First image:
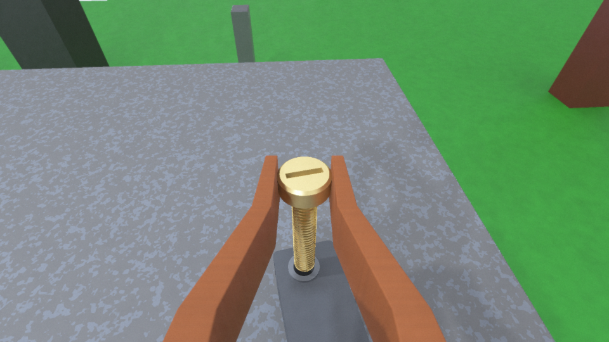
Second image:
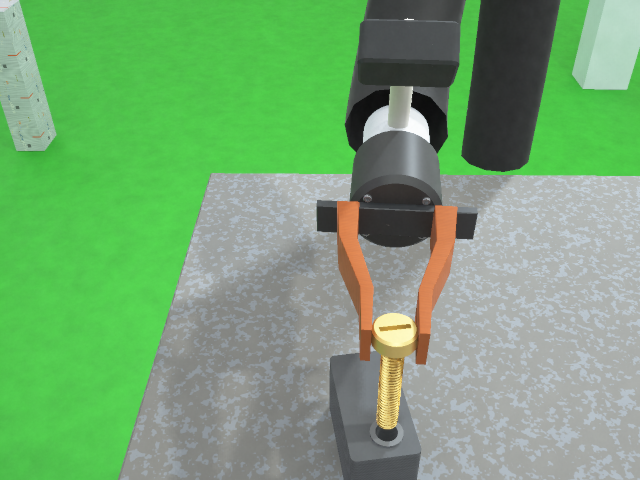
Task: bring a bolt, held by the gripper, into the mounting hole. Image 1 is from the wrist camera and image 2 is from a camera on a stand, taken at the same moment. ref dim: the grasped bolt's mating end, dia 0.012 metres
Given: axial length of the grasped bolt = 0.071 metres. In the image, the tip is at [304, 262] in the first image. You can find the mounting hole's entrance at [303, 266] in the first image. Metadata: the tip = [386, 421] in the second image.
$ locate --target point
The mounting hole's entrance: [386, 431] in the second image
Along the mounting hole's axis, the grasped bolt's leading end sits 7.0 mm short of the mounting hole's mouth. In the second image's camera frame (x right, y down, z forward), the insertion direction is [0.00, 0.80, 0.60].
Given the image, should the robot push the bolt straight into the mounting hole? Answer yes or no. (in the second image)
No. Move the bolt 1.7 mm closer to the camera. Then push it straight in.
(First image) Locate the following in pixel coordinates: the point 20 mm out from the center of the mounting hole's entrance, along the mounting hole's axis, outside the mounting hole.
[303, 247]
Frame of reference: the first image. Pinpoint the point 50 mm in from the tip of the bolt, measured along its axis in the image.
[304, 206]
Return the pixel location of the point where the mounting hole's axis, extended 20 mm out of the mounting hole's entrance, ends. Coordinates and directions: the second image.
[388, 408]
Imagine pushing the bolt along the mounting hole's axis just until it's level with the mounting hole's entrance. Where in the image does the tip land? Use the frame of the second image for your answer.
[386, 429]
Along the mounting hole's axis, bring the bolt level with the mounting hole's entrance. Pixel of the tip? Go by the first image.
[304, 268]
